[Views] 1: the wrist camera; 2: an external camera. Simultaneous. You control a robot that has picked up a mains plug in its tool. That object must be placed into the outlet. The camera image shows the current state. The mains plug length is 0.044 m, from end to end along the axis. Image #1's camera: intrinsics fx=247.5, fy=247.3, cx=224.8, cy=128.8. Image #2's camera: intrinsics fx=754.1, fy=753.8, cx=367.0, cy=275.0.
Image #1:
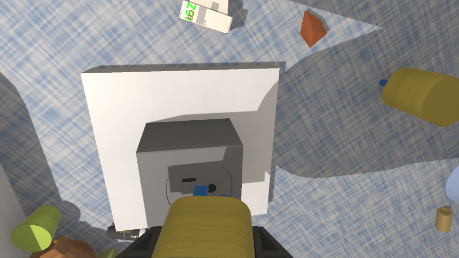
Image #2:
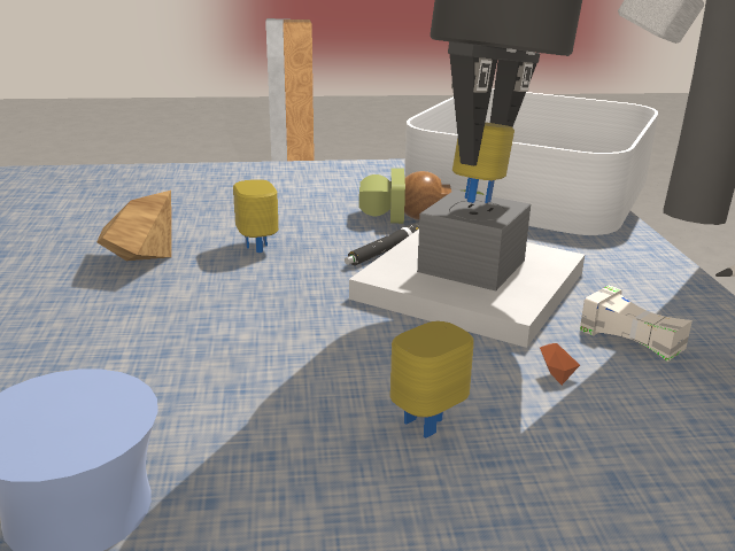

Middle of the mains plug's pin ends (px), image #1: [213, 197]
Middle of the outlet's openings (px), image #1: [199, 189]
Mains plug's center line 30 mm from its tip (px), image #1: [206, 247]
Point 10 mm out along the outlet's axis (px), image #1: [201, 202]
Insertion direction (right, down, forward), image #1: [-0.16, -0.39, 0.91]
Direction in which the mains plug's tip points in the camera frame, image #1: [0.03, -0.37, 0.93]
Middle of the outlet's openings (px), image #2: [477, 210]
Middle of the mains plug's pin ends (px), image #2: [474, 201]
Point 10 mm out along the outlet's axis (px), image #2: [478, 194]
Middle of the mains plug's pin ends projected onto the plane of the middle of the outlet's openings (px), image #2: [473, 213]
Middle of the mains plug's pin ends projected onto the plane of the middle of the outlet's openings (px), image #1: [211, 188]
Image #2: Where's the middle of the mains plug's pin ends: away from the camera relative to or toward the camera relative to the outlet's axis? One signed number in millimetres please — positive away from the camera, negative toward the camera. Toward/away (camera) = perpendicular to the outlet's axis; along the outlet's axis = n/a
-5.5
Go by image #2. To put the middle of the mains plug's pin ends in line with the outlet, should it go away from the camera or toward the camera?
Away
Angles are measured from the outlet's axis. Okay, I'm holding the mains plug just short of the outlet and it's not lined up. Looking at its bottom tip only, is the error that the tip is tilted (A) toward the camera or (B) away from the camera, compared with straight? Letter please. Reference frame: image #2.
A
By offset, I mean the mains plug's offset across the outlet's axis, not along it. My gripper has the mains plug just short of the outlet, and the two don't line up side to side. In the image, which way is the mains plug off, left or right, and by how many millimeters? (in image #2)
Left, 2.1 mm
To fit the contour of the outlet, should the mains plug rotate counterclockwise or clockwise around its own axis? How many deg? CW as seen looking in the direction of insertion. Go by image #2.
0 degrees
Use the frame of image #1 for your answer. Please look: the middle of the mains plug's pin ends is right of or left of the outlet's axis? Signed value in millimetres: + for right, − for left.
5.9
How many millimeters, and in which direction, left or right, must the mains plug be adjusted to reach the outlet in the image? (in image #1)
5.9 mm, left
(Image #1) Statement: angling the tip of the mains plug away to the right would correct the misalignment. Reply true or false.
false
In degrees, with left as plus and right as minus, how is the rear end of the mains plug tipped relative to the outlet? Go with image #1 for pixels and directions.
+11°
